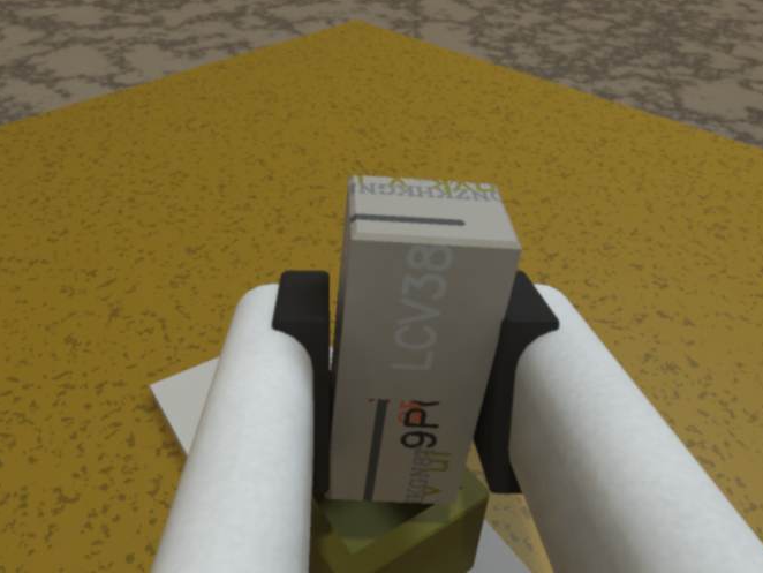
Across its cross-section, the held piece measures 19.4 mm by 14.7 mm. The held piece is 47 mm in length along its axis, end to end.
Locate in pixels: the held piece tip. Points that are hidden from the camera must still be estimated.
(386, 463)
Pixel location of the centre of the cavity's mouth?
(377, 479)
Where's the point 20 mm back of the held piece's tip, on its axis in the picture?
(402, 370)
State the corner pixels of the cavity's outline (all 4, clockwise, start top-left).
(295, 471), (399, 417), (462, 487), (352, 554)
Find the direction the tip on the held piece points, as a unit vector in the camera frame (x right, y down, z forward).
[-0.07, 0.85, 0.53]
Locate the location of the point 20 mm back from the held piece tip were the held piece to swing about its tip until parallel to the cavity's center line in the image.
(394, 372)
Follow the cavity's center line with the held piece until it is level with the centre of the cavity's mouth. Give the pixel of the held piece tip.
(382, 504)
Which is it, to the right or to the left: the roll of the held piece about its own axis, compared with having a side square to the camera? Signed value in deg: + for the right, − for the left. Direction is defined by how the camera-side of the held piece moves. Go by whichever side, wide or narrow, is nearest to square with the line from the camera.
12
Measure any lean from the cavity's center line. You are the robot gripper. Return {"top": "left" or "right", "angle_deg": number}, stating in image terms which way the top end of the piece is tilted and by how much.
{"top": "right", "angle_deg": 3}
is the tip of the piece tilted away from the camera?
no
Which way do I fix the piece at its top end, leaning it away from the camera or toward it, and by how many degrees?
Toward the camera, 2°
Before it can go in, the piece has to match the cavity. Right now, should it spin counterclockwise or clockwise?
counterclockwise
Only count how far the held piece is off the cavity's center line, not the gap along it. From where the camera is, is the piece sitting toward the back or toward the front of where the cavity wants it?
front
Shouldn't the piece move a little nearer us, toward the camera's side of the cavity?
No
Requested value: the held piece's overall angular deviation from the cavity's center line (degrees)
4
